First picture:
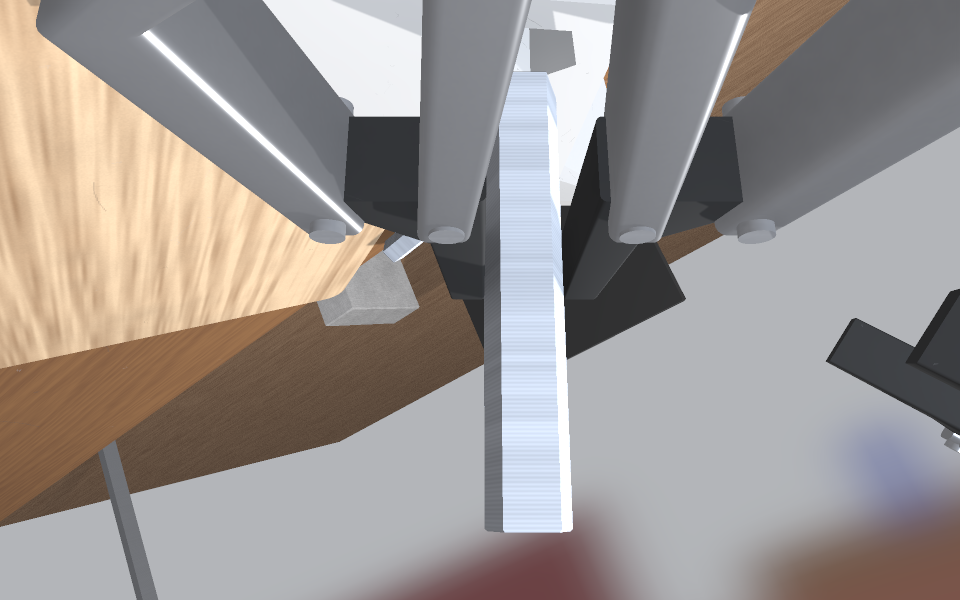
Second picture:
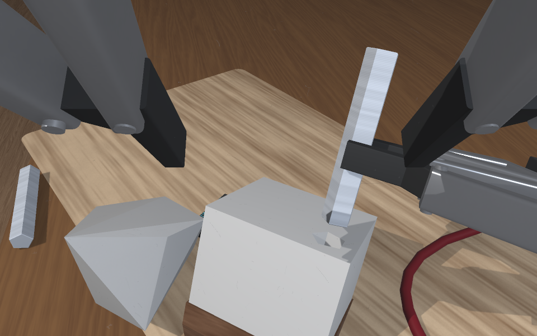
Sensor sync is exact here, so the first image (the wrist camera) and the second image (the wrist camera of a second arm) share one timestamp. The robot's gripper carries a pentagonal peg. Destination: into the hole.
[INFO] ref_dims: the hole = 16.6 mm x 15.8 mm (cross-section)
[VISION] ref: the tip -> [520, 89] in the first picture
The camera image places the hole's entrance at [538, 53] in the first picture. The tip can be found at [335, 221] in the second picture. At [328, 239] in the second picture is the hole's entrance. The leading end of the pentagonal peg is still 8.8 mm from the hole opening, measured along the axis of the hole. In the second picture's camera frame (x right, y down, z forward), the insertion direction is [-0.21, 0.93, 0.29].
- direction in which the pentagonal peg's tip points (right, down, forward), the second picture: [-0.21, 0.93, 0.29]
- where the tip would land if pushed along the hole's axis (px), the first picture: [519, 51]
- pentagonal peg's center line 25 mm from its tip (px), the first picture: [523, 208]
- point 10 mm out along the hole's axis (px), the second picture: [333, 220]
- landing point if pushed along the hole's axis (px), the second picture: [331, 237]

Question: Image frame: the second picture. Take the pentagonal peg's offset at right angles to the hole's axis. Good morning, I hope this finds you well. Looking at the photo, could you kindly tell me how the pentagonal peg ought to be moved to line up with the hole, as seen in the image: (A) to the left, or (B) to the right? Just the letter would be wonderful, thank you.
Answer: A

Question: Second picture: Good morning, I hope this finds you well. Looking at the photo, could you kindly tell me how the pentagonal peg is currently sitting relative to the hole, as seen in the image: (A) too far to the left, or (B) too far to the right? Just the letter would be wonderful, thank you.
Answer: B

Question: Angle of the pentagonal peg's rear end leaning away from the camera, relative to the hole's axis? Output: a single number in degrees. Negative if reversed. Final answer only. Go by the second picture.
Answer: 0

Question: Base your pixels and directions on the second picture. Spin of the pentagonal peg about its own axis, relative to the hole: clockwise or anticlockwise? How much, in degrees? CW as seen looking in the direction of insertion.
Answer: 6 degrees anticlockwise

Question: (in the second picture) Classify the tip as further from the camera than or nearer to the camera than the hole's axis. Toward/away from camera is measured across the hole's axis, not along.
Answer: further
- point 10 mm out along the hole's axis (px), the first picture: [539, 97]
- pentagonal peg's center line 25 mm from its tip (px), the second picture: [349, 172]

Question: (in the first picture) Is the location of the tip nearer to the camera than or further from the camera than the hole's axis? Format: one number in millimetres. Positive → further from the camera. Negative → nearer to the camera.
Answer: -1.0

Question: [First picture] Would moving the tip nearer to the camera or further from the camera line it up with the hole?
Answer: further

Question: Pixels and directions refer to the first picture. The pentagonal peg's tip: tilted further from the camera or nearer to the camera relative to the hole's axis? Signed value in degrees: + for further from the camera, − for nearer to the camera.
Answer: 0
